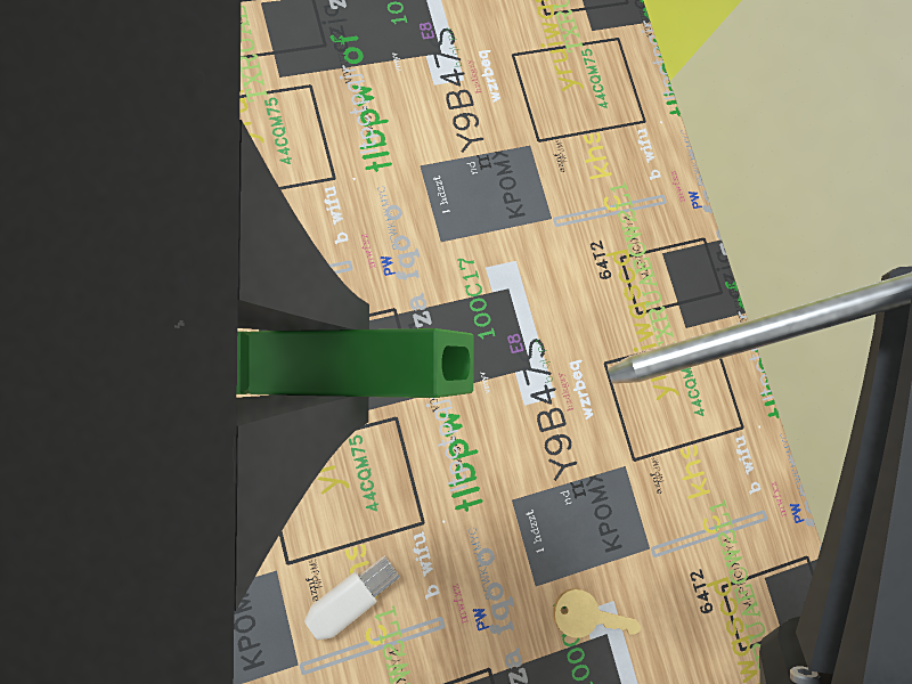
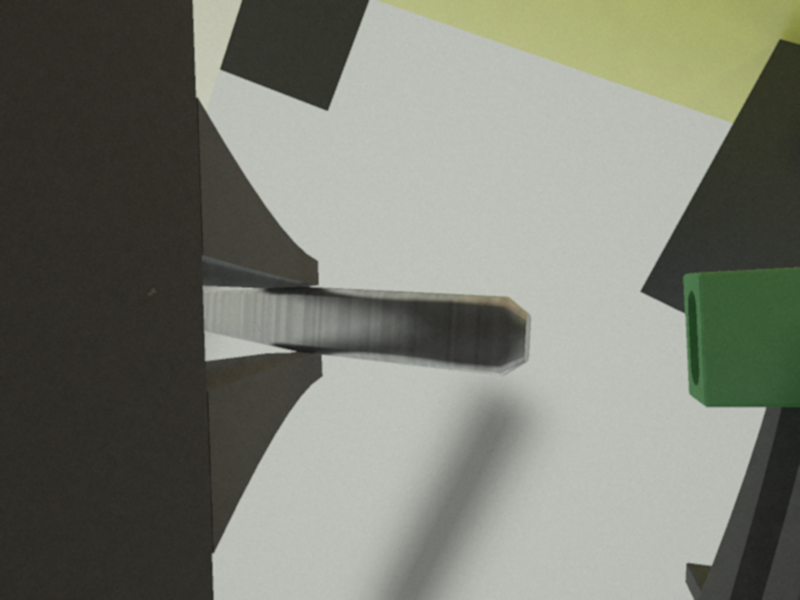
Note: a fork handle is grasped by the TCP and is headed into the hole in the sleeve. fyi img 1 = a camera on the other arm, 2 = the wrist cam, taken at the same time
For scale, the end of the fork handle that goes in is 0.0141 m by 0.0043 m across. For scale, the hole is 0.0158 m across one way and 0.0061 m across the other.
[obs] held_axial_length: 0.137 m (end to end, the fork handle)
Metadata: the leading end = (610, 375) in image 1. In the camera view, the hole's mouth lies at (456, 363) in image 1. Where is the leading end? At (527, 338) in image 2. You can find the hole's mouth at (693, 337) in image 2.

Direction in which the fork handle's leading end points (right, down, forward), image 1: [-0.93, 0.30, 0.21]
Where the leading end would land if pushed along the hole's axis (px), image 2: (696, 332)
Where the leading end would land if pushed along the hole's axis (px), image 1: (458, 374)
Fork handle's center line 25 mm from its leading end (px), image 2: (402, 327)

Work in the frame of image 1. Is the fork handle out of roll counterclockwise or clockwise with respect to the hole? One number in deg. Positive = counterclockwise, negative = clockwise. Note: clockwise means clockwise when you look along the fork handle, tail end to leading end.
2

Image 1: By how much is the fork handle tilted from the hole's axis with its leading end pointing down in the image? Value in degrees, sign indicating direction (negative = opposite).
17

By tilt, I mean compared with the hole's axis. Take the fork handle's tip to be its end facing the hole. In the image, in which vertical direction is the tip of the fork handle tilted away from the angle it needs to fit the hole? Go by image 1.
Down
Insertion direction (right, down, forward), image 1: [-0.95, 0.01, 0.32]

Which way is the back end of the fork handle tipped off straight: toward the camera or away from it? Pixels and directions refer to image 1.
The back end is tipped away from the camera.
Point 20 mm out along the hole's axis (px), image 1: (568, 363)

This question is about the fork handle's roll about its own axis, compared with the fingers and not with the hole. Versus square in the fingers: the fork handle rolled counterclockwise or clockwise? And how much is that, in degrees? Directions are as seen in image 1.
1° counterclockwise
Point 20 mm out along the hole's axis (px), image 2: (568, 341)
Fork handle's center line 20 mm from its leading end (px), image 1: (731, 340)

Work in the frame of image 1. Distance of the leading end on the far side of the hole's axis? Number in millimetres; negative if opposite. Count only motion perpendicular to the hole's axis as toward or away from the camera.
1.0

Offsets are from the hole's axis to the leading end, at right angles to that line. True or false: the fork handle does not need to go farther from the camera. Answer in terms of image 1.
True

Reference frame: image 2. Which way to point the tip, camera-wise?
Away from the camera.

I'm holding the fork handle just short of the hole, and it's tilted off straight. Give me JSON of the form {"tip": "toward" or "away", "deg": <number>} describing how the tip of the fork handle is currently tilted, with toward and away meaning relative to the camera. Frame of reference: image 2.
{"tip": "toward", "deg": 17}

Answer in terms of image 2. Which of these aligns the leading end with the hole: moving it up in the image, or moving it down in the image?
Down
